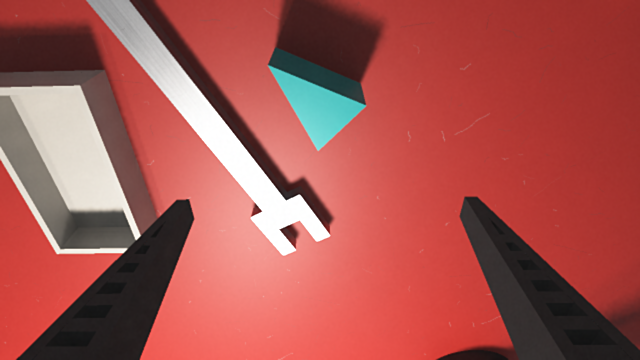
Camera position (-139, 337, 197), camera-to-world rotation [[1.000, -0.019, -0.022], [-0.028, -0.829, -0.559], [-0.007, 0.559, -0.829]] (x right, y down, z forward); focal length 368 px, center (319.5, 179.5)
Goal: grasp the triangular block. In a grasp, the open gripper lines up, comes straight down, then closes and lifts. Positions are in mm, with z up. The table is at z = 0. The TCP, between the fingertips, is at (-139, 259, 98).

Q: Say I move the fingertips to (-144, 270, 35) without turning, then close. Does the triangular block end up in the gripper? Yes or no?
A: No

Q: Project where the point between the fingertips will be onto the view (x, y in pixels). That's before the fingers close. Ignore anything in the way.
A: (316, 105)

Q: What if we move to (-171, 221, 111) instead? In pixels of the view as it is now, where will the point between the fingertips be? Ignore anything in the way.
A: (243, 311)

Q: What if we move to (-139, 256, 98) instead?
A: (326, 215)
